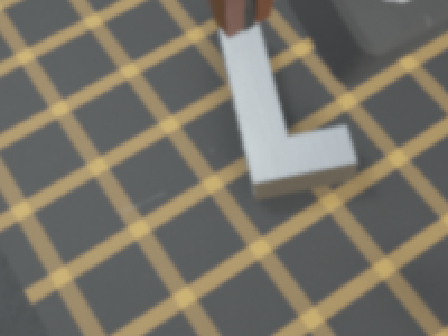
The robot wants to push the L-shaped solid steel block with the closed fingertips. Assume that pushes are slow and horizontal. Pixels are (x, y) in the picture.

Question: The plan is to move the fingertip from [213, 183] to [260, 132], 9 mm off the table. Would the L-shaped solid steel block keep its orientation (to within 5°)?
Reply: No
